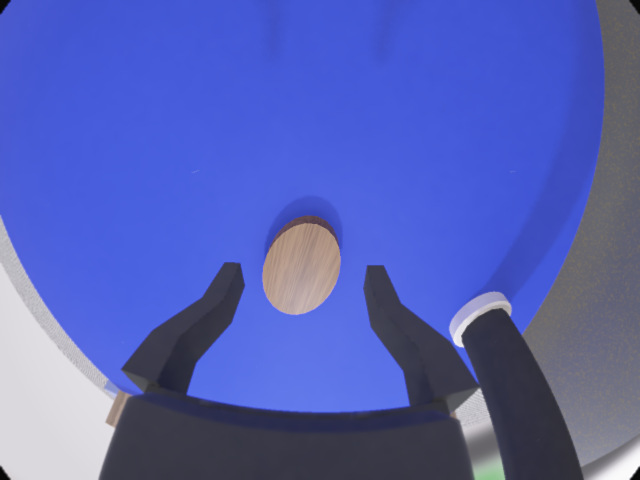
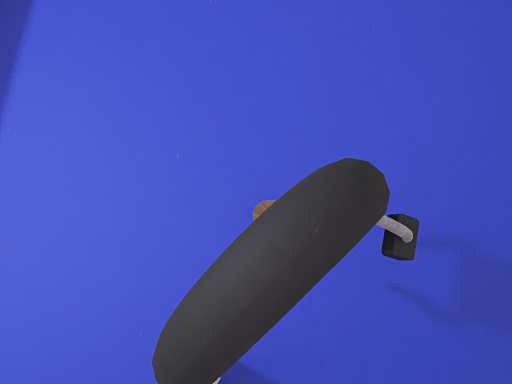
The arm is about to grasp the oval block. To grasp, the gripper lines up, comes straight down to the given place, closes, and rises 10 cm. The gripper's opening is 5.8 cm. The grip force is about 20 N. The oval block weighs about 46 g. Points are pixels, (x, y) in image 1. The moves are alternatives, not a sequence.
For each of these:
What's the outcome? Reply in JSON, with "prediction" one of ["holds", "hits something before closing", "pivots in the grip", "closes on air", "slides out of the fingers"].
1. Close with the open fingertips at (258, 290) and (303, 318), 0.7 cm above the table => {"prediction": "slides out of the fingers"}
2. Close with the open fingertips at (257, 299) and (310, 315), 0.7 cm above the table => {"prediction": "slides out of the fingers"}
